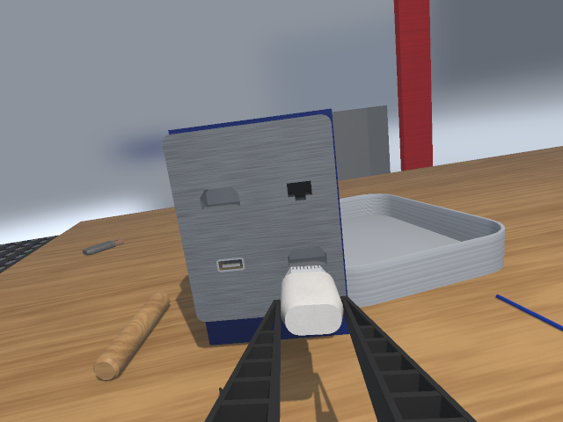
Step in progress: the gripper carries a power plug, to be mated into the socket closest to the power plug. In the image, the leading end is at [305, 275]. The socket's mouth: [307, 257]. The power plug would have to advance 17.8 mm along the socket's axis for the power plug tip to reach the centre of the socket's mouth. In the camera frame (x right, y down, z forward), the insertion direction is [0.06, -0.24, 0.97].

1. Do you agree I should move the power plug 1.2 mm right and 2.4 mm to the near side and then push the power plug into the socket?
Not yet. Swing the power plug's tail end 2° left and 3° to the far side, pivoting on its leading end. Turn it 3° counterclockwise, as seen from its tail end. Then make that move, and guide it straight in.
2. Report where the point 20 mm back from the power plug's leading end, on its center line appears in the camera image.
[308, 293]
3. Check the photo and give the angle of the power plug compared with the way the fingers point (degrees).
0
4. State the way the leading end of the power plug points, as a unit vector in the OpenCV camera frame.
[0.02, -0.19, 0.98]
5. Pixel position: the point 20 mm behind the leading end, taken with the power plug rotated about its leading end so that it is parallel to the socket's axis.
[307, 295]
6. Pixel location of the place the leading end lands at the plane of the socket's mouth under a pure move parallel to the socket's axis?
[304, 261]
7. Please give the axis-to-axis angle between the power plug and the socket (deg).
4
